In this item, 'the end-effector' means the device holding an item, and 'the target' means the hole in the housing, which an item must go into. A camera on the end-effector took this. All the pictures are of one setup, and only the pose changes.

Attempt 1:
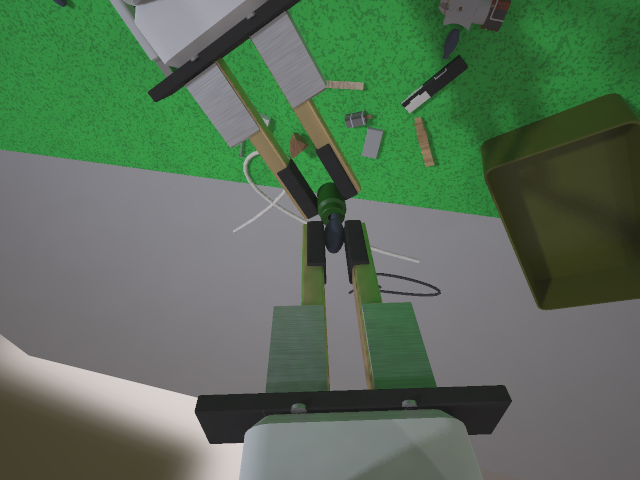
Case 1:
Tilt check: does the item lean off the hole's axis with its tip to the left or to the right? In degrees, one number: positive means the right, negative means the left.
6
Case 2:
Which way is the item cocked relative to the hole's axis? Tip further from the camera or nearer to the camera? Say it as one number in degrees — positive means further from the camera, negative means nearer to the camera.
-10
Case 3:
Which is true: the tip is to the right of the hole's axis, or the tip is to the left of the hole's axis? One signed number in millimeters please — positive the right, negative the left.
1.4
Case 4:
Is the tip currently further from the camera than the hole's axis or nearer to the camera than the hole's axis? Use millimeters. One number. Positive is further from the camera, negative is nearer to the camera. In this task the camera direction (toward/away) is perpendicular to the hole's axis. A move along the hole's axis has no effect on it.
-1.6
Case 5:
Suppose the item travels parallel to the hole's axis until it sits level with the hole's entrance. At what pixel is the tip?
[334, 215]
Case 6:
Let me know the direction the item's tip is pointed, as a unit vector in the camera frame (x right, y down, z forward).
[0.06, -0.76, 0.64]

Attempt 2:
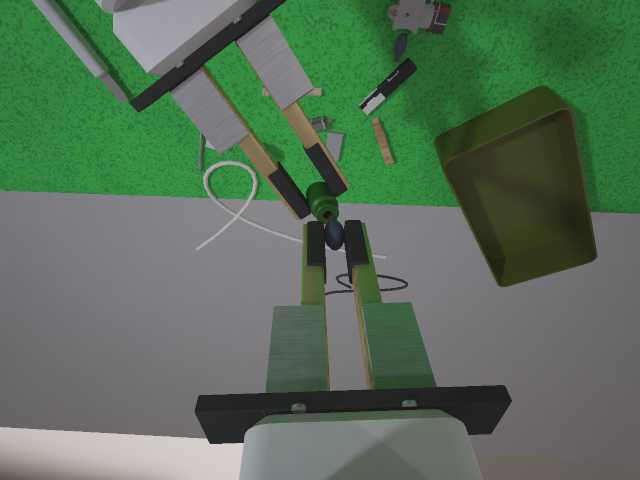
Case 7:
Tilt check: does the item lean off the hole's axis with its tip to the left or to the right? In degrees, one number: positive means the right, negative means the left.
10
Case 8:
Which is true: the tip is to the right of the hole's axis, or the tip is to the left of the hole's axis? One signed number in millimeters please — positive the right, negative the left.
1.8
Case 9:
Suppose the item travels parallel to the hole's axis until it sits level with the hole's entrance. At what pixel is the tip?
[330, 213]
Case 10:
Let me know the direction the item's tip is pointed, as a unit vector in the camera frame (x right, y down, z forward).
[-0.03, -0.62, 0.79]

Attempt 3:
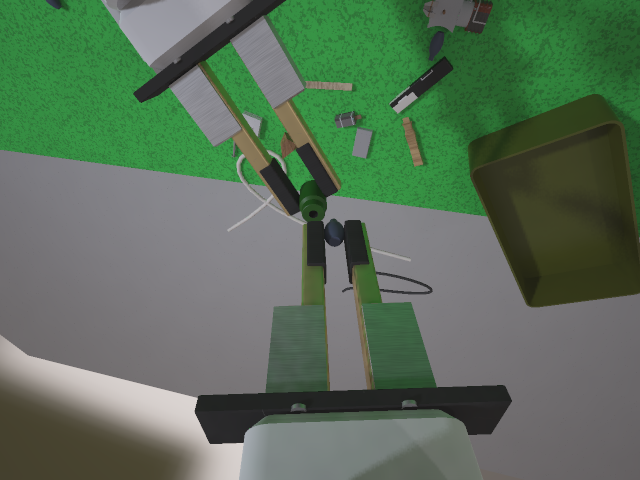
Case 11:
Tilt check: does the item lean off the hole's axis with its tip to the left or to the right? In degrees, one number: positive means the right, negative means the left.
1
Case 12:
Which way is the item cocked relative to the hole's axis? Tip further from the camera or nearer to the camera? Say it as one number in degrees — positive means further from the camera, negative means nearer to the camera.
13
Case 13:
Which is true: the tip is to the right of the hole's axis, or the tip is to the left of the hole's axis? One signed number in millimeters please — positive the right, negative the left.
11.6
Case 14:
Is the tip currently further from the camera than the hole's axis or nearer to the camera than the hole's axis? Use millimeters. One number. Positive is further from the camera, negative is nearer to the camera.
0.7
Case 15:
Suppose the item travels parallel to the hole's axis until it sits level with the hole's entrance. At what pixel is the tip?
[332, 214]
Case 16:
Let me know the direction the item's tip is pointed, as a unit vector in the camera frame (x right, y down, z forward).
[0.01, -0.45, 0.89]

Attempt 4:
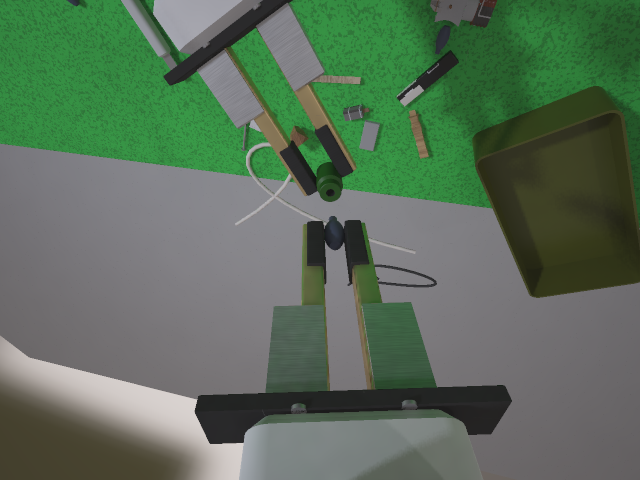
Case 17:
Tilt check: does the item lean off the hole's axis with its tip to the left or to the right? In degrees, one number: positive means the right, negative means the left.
0
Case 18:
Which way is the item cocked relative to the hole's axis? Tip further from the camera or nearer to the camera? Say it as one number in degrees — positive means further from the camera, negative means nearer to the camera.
2
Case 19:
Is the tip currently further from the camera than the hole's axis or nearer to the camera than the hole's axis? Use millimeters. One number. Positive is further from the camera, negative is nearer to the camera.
1.8
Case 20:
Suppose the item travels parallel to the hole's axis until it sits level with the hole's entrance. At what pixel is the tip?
[330, 195]
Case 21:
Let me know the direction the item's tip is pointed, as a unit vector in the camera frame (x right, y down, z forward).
[-0.02, -0.61, 0.79]

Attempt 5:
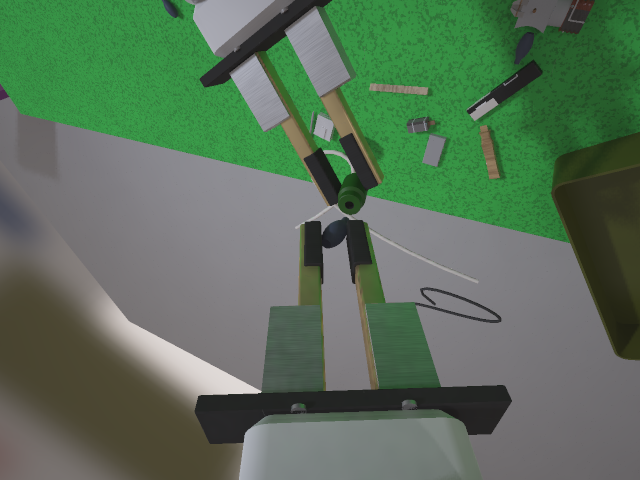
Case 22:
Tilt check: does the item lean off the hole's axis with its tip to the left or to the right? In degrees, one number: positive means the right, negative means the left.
15
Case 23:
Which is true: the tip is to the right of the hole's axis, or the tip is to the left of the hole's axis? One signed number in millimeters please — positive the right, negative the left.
0.8
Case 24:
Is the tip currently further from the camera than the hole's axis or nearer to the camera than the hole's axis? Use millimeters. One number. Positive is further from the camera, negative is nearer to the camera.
2.8
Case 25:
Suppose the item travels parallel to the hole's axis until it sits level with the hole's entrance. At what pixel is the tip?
[349, 209]
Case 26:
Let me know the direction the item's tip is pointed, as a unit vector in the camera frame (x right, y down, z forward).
[0.47, -0.53, 0.70]

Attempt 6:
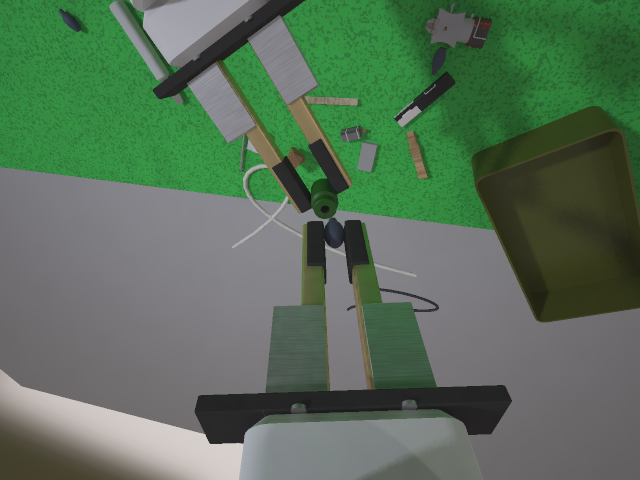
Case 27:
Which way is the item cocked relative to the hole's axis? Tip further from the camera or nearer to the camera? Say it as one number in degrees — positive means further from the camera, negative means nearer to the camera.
3
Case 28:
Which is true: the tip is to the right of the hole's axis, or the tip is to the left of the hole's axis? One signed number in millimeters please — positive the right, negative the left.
3.9
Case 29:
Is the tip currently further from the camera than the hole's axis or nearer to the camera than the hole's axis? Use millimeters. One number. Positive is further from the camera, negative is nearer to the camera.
1.6
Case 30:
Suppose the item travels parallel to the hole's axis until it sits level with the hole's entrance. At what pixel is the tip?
[331, 211]
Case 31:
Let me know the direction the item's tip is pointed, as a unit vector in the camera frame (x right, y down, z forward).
[-0.03, -0.52, 0.85]
